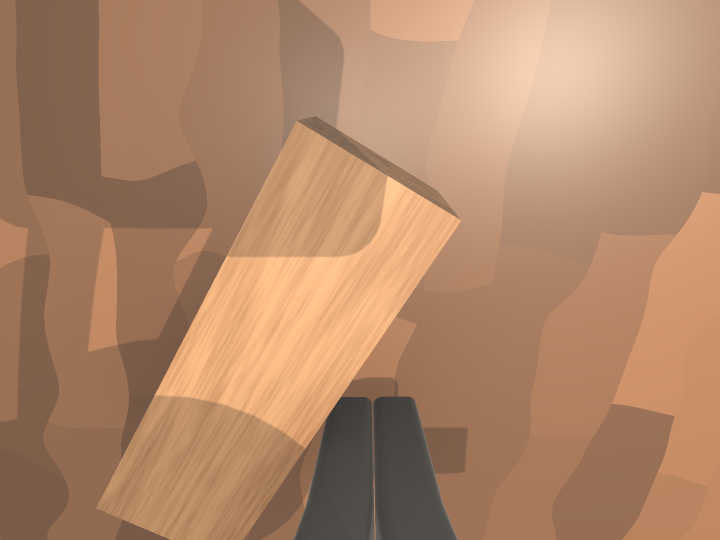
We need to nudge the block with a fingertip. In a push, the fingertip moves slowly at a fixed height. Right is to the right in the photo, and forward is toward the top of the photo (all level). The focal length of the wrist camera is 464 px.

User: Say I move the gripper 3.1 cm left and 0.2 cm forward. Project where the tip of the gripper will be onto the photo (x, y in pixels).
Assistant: (242, 427)

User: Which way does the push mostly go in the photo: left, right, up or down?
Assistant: left

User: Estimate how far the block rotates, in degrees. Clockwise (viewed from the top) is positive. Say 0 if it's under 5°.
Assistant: 27

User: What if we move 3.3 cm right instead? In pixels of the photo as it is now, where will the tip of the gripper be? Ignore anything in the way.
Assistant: (511, 436)
